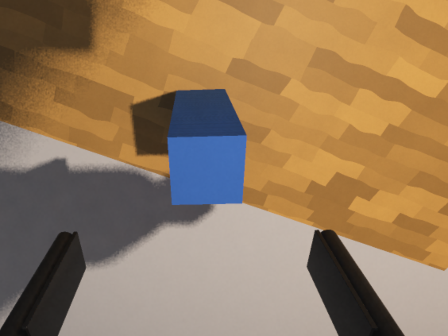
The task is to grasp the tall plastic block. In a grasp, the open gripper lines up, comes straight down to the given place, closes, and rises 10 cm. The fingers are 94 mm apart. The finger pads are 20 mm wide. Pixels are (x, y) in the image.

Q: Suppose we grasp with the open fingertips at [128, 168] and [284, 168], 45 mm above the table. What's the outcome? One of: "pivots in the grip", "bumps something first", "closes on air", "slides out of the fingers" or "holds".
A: holds
